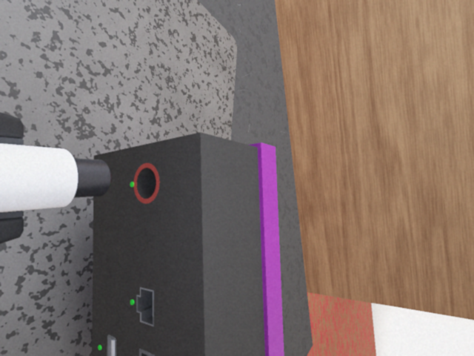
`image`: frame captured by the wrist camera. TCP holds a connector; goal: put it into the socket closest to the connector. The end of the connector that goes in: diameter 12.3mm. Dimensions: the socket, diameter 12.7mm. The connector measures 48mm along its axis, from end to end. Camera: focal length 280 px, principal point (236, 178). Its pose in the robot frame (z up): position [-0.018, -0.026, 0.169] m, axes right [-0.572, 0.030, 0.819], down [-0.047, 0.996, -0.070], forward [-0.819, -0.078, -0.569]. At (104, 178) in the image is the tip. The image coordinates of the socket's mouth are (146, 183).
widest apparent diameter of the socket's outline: 31 px
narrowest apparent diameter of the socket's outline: 20 px
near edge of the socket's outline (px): (156, 183)
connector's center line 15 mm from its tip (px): (57, 178)
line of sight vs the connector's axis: 56°
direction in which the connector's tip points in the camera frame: [0.51, 0.00, 0.86]
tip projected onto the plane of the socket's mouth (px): (151, 180)
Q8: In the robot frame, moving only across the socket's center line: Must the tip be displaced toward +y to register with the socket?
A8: yes
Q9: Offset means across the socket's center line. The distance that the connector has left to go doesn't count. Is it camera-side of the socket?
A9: Yes.
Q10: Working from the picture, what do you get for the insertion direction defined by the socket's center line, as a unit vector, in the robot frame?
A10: [-1.00, 0.00, 0.00]
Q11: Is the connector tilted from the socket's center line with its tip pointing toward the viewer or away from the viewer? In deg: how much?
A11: 4° away
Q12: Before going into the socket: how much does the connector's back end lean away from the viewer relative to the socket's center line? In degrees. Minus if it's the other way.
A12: -4
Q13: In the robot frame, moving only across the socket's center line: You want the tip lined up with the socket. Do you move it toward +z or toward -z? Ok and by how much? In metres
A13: 0.0033 m -z
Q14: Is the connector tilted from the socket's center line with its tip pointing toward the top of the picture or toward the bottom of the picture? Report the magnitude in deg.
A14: 3° up
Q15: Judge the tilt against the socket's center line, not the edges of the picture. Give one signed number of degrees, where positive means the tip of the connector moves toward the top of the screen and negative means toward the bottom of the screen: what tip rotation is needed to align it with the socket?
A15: -3
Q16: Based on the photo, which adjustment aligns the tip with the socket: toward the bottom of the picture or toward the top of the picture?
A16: down
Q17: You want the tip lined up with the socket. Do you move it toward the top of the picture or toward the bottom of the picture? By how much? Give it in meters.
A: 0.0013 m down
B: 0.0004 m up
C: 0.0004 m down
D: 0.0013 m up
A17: A
